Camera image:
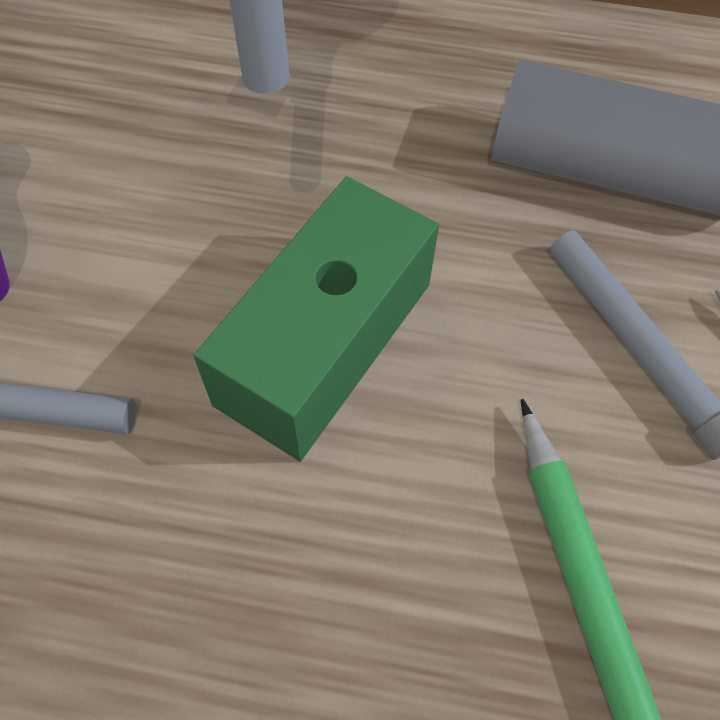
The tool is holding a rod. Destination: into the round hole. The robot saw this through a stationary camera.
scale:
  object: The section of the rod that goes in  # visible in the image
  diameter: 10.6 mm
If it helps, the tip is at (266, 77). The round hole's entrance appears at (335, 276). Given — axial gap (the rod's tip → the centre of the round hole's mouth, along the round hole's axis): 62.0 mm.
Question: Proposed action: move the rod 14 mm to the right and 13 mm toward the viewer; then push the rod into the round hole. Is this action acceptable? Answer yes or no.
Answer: No. Tilt the rod's rear end 2 degrees toward the viewer, pivoting on its tip. Then make that move, and push it straight in.

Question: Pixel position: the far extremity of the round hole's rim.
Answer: (334, 260)

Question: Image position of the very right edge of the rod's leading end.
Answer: (289, 75)

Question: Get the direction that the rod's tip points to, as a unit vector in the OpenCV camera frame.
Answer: [0.00, 0.50, 0.87]

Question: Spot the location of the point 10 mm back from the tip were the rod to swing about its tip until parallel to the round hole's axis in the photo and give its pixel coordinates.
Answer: (261, 40)

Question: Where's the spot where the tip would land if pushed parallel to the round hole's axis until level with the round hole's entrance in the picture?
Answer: (285, 242)
